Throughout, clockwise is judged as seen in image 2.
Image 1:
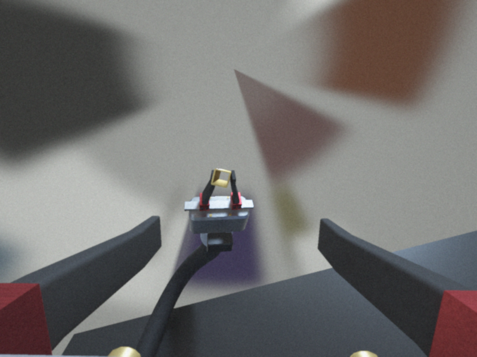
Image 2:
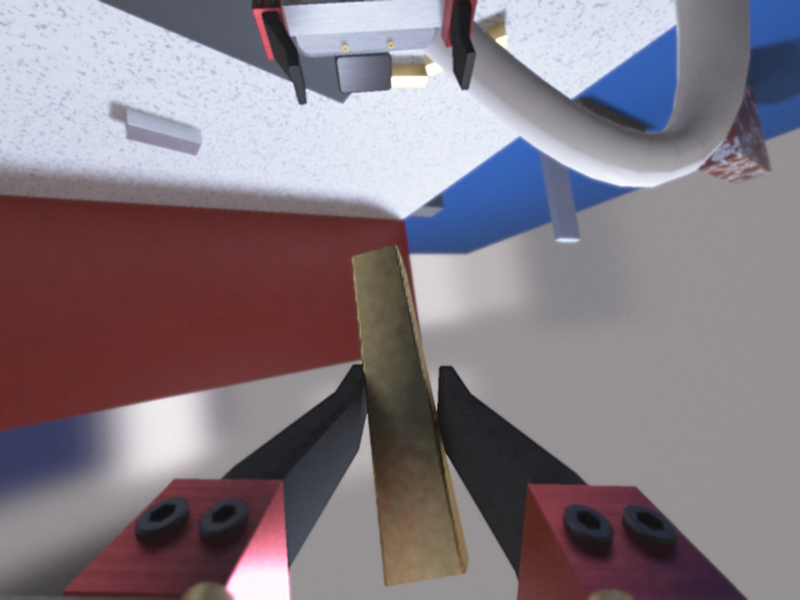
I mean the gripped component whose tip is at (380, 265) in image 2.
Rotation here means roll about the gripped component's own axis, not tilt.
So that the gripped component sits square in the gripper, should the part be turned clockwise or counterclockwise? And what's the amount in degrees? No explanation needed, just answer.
13.3 degrees clockwise

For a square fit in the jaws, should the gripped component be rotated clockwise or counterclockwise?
clockwise
